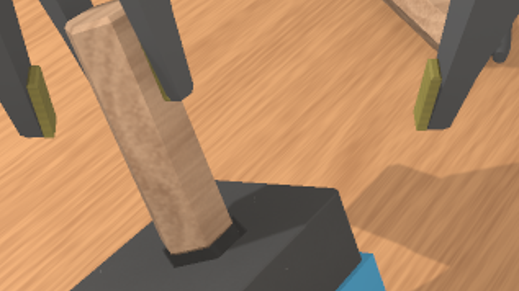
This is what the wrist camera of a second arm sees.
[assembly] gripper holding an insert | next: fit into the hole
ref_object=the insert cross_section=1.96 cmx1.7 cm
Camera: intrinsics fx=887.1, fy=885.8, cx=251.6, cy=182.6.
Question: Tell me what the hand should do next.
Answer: It's lined up and straight, so push it straight in.
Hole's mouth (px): (203, 240)
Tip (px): (198, 235)
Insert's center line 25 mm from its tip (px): (160, 150)
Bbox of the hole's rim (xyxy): [164, 216, 244, 265]
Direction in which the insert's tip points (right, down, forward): [0.33, 0.84, 0.42]
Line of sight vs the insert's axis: 63.3 degrees
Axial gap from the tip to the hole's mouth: 2 mm
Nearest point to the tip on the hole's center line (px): (201, 234)
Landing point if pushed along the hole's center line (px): (200, 240)
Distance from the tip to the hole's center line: 1 mm
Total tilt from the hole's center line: 0.1 degrees
